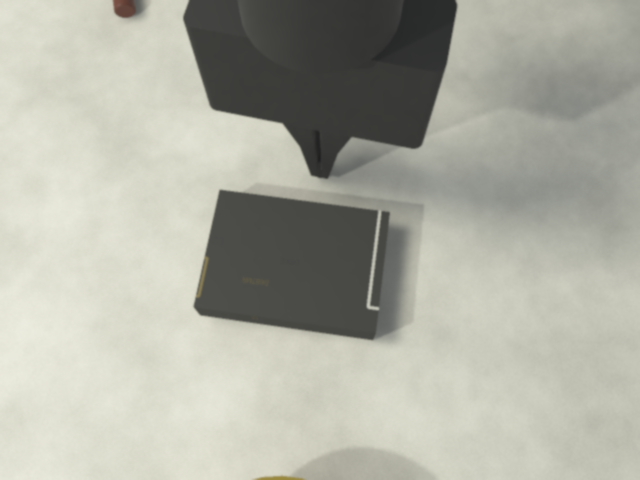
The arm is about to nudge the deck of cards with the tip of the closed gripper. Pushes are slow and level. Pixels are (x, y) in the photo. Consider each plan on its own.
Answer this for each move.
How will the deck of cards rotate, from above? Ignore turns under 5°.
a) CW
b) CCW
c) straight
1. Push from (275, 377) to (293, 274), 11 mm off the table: c
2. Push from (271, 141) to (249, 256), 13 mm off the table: b
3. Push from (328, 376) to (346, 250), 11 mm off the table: b
